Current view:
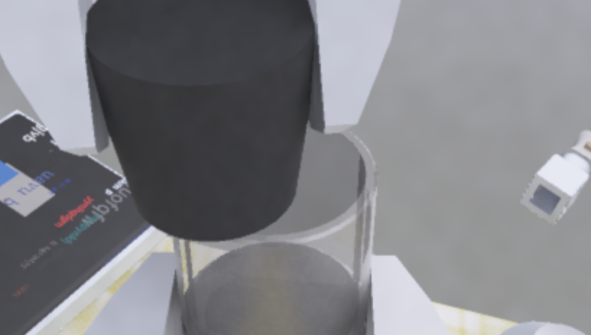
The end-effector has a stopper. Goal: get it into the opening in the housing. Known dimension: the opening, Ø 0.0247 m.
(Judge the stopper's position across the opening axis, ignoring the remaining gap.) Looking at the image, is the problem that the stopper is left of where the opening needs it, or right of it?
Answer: It's left of it.
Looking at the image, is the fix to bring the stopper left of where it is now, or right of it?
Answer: The fix is to bring it right.
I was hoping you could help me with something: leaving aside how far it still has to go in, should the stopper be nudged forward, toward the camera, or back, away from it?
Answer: back
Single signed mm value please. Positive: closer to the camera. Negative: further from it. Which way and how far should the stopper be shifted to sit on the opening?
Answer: -4.9
